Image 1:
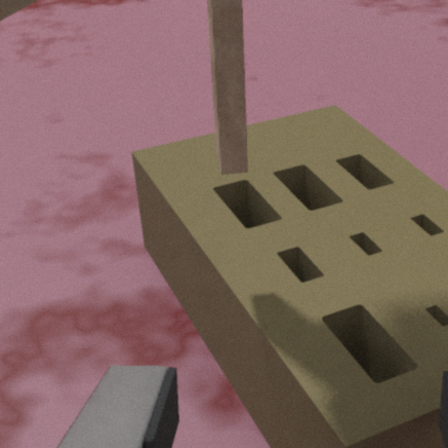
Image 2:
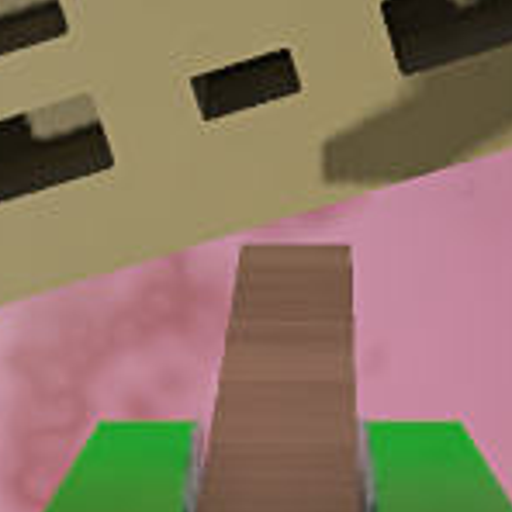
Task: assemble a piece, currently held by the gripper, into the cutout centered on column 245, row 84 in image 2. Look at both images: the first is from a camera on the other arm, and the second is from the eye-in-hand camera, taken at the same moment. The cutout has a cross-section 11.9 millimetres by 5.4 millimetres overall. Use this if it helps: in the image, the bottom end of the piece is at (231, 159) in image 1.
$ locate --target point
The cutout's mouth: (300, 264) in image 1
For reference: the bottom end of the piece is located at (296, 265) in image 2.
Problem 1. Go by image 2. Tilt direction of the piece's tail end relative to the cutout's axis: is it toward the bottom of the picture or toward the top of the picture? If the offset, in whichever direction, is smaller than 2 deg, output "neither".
neither
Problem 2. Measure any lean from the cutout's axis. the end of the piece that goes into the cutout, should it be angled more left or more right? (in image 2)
left
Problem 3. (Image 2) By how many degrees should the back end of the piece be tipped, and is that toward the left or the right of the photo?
1.5°, toward the right.
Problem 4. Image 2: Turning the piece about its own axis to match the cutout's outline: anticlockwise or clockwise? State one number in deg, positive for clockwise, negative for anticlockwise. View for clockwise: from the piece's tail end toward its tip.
-17.6
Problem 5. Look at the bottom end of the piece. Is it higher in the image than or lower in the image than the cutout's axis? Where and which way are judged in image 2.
Lower
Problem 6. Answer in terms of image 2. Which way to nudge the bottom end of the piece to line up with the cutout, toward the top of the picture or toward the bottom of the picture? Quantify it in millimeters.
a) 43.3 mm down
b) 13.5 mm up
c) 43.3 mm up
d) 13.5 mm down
b
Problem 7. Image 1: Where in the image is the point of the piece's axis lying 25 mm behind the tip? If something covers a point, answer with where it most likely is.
(225, 22)
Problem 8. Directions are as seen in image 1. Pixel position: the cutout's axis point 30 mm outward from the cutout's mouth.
(300, 135)
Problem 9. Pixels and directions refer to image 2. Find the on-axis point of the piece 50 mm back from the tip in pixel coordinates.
(286, 418)
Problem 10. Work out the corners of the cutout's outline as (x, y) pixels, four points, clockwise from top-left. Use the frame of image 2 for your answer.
(188, 77), (288, 46), (303, 91), (203, 122)
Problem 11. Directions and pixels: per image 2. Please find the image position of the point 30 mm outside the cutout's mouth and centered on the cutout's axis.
(242, 137)
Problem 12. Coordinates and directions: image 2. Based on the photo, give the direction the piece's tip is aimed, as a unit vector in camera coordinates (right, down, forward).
[0.02, -0.26, 0.96]
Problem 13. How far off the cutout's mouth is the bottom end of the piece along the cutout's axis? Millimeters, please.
29.0 mm
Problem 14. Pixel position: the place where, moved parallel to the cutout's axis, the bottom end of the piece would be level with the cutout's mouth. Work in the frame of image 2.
(293, 201)
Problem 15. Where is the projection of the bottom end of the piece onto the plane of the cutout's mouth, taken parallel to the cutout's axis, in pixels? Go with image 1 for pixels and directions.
(238, 286)
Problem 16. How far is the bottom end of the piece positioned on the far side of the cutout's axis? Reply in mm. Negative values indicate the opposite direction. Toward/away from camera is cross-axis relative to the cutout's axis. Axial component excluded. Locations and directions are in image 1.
-7.1
